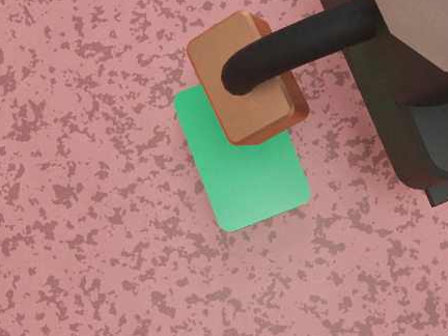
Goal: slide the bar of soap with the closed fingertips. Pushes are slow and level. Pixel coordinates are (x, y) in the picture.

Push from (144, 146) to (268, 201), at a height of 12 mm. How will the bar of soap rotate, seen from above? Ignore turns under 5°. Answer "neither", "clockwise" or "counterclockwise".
counterclockwise

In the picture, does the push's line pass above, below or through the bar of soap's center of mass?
Below it

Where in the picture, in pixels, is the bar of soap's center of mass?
(242, 150)

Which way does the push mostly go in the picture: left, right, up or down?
right
